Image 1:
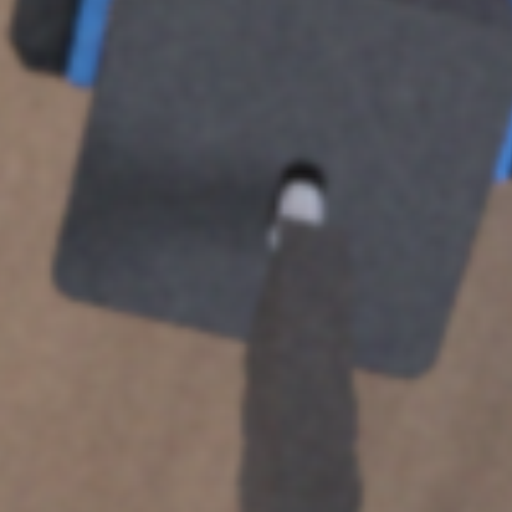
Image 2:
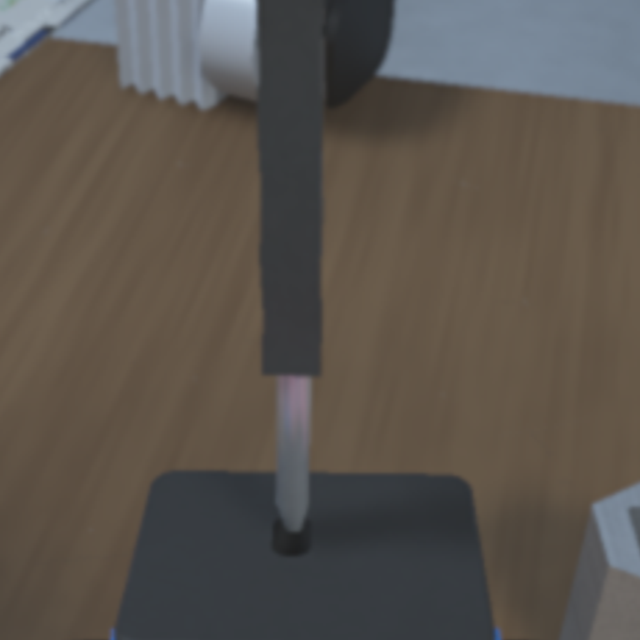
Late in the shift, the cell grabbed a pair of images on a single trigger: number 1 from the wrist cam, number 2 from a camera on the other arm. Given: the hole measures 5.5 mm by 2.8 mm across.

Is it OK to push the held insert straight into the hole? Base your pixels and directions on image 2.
Yes. It's lined up and straight, so slide it straight in.
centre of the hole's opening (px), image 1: (297, 203)
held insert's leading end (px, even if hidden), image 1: (295, 209)
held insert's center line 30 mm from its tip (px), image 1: (295, 425)
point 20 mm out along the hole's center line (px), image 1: (297, 335)
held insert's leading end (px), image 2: (293, 522)
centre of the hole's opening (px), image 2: (292, 535)
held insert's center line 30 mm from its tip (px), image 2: (292, 87)
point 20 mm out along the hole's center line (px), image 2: (290, 267)
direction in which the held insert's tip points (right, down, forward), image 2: [0.00, 0.84, 0.54]
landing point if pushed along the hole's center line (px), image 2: (293, 535)
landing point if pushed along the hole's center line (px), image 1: (295, 202)
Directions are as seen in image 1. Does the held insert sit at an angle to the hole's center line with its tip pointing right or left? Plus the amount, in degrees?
0.0°
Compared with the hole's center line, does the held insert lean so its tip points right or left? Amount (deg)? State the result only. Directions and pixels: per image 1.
0.0°
